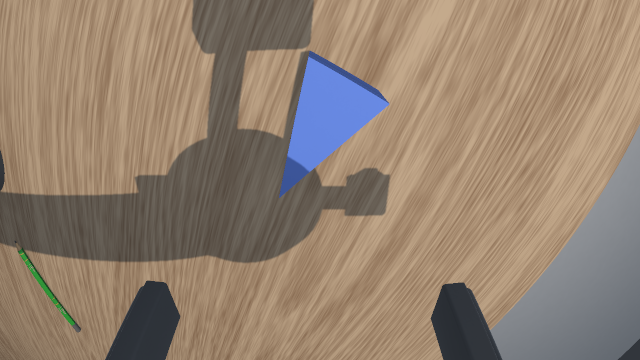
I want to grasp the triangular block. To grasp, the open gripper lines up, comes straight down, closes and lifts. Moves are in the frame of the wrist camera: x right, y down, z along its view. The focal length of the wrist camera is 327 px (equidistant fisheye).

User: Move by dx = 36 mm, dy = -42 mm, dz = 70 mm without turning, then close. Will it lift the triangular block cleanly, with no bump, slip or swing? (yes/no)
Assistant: no

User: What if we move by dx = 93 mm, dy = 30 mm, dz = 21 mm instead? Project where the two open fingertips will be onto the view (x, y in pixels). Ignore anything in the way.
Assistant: (416, 349) and (574, 318)

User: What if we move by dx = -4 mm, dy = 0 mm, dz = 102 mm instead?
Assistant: (235, 245) and (377, 246)

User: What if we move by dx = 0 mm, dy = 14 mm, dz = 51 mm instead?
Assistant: (218, 290) and (400, 291)

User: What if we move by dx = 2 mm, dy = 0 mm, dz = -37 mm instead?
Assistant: (125, 347) and (489, 350)
